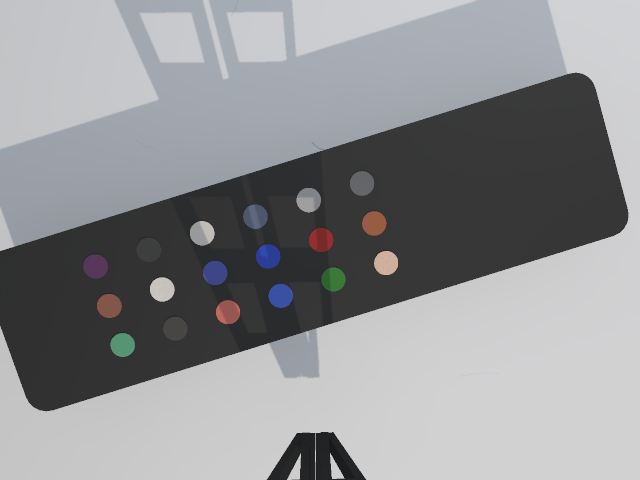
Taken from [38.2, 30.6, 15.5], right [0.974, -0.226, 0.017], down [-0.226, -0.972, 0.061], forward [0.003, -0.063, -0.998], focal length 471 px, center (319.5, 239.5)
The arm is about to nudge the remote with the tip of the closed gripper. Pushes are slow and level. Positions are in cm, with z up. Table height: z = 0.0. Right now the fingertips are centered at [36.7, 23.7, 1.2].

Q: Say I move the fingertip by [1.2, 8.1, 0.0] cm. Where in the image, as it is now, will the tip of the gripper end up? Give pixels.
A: [292, 175]

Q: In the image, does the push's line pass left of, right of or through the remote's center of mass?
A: Left of it

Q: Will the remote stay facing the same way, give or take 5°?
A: No.
